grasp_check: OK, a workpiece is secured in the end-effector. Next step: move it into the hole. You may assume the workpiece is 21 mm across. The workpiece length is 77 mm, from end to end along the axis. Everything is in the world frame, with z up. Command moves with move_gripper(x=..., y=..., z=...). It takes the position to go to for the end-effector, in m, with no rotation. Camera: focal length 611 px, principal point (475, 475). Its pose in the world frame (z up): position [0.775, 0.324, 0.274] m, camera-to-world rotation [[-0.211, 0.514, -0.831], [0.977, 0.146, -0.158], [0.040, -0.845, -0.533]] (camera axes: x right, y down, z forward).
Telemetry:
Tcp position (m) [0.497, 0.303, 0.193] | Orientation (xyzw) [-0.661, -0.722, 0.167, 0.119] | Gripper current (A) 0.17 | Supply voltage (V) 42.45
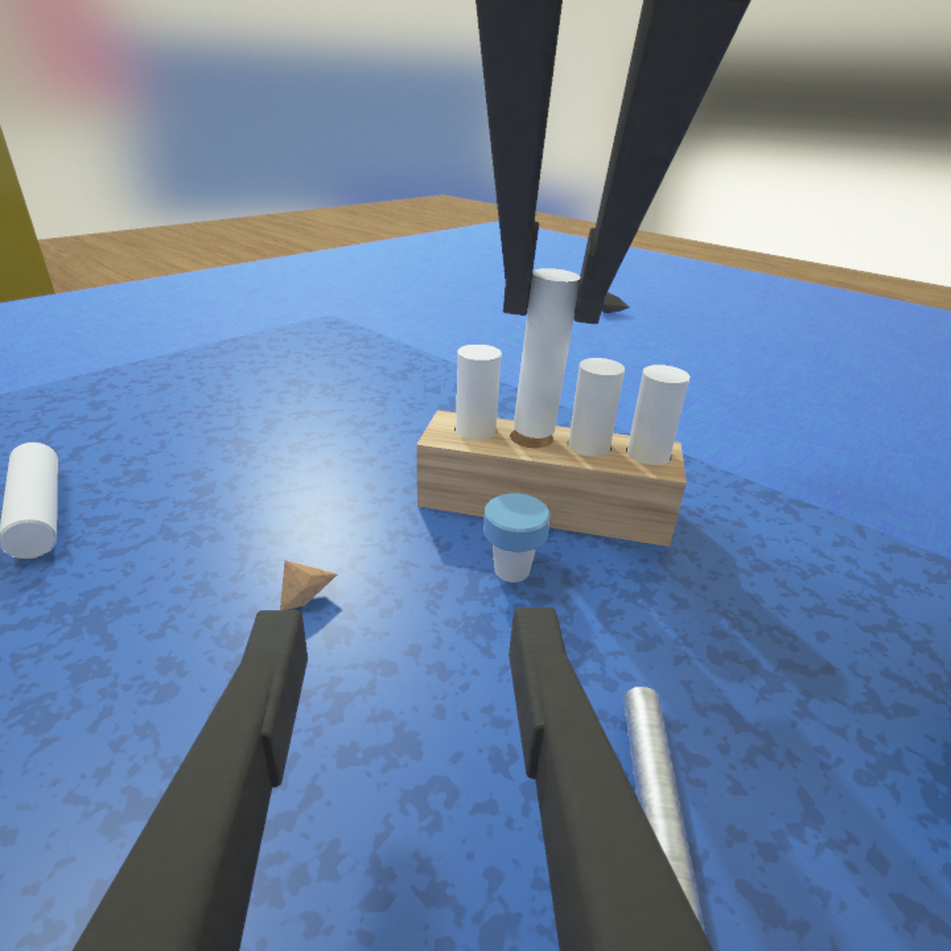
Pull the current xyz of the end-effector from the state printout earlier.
[0.497, 0.303, 0.193]
